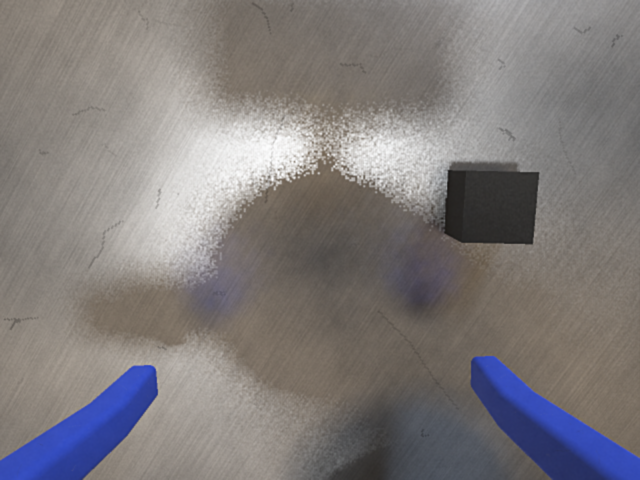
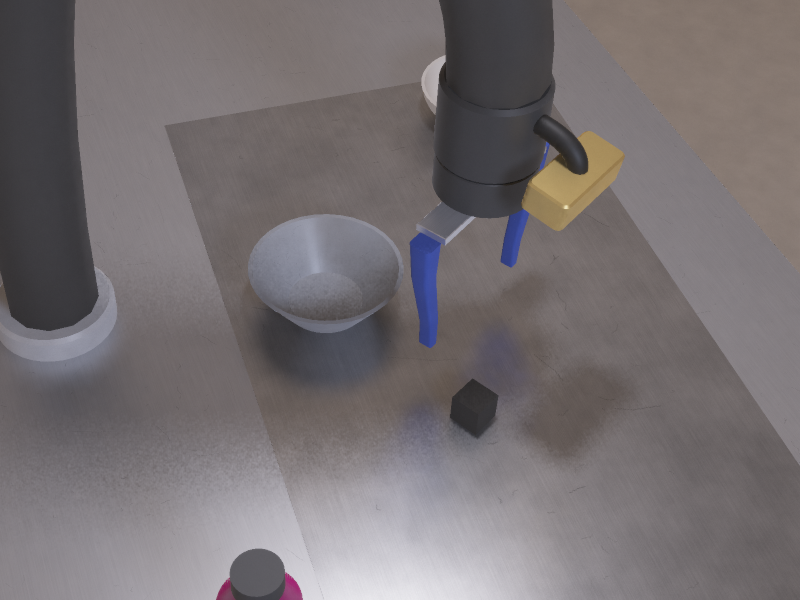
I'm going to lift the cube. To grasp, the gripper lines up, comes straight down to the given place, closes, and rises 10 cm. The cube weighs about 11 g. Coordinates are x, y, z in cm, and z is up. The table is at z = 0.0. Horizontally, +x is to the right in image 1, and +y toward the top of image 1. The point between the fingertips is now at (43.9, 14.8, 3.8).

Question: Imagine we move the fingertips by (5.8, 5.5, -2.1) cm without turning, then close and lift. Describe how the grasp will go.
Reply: It's held firmly, and lifts cleanly.
